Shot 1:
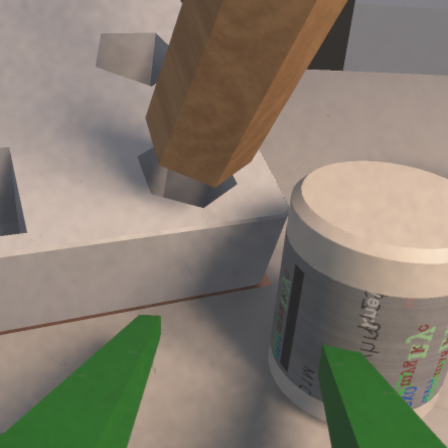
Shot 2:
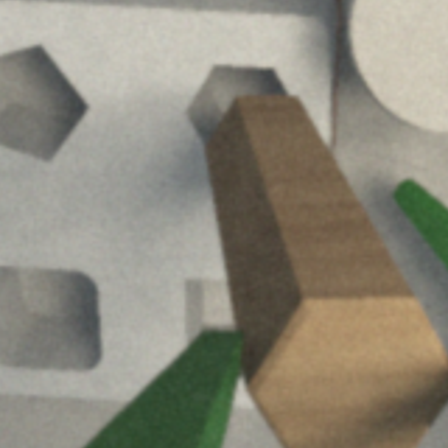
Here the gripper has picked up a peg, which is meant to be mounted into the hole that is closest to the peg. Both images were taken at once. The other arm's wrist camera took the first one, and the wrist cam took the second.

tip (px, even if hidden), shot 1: (198,142)
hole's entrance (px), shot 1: (187,170)
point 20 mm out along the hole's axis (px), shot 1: (198,111)
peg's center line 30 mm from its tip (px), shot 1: (239,50)
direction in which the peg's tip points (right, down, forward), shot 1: [-0.34, 0.45, 0.83]
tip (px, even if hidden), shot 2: (265,147)
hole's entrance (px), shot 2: (243,115)
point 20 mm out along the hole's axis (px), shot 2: (233,143)
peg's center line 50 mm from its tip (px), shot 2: (292,218)
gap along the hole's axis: 16.1 mm
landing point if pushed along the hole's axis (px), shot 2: (272,124)
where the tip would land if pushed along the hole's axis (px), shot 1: (188,189)

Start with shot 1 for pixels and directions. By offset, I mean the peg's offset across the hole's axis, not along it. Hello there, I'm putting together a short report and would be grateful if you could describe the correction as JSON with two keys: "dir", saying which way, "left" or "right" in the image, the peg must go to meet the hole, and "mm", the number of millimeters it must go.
{"dir": "left", "mm": 1.3}

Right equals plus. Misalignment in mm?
1.3 mm

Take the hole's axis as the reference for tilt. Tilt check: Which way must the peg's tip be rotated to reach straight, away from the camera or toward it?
The tip must be rotated 8° toward the camera.

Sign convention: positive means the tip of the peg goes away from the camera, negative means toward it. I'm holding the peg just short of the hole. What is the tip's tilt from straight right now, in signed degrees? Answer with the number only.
8

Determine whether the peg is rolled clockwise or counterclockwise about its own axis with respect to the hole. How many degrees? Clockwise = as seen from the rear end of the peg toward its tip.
0 deg

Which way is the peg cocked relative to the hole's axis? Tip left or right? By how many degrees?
left, 9 deg

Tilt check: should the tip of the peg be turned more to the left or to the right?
right

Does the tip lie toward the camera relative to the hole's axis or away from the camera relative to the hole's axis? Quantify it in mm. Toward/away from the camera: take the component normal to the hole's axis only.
toward, 7.0 mm

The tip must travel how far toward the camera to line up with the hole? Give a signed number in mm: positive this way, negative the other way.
-7.0
